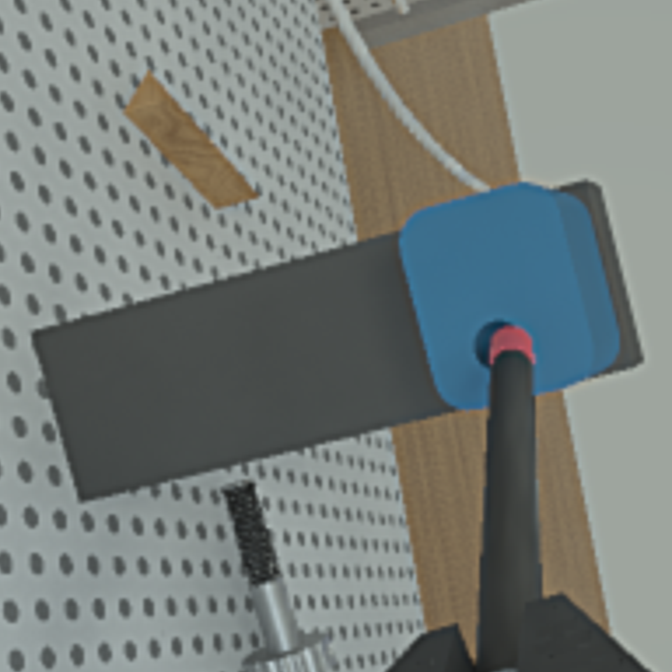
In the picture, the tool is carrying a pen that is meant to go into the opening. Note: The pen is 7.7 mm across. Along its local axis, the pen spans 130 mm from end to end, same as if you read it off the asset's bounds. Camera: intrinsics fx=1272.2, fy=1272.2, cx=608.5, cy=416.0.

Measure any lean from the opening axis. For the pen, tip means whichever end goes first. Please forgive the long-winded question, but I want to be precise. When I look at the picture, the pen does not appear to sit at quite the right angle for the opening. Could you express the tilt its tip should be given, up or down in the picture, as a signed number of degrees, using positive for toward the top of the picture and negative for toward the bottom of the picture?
-16°
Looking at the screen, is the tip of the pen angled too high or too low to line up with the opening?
Too high
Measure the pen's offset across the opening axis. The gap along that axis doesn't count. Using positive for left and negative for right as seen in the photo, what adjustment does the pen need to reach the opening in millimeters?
+3.1 mm
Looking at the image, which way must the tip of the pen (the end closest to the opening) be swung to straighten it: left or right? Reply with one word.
right
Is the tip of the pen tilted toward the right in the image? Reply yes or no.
no
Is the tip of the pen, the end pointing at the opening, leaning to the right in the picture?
No
